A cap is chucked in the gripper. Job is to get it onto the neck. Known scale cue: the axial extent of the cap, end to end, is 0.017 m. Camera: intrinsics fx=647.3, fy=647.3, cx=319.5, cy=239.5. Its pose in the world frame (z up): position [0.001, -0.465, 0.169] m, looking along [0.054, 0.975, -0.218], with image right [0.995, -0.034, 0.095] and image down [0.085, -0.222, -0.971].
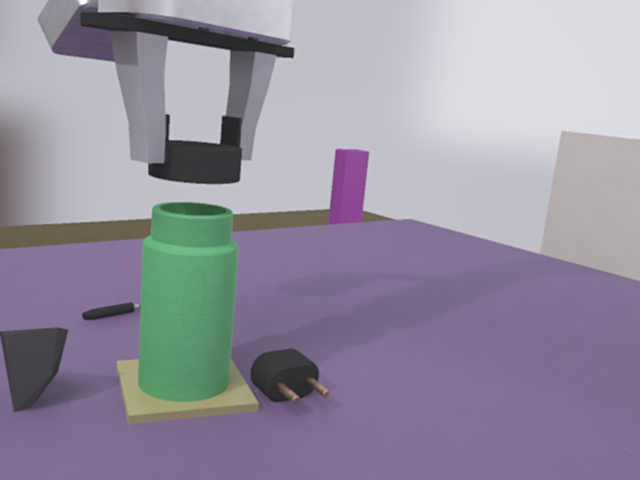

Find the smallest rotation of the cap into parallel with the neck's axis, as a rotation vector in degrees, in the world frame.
[0, 0, 0]
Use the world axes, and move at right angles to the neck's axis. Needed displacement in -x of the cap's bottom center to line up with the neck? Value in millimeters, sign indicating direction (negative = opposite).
-0.2
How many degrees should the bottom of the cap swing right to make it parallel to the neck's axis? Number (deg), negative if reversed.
0
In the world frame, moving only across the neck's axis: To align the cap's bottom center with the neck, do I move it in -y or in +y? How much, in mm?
Can't tell exactly from this view: somewhere between 4.0 mm -y and 6.0 mm +y. I'd look again from closer, or from another side.
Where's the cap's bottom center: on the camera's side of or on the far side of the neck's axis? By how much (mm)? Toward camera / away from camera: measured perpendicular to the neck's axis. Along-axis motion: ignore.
Can't tell exactly from this view: somewhere between 3.0 mm to the camera's side and 9.0 mm to the far side. A closer look or another angle would help.
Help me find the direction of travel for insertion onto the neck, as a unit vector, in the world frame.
[0.00, 0.00, -1.00]
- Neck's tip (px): [193, 209]
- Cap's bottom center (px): [194, 177]
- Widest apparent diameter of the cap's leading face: 92 px
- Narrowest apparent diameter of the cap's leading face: 12 px
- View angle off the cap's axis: 82°
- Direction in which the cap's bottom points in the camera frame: [-0.10, 0.97, 0.21]
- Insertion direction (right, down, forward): [-0.09, 0.97, 0.22]
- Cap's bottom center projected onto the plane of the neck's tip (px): [192, 209]
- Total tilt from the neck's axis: 0°
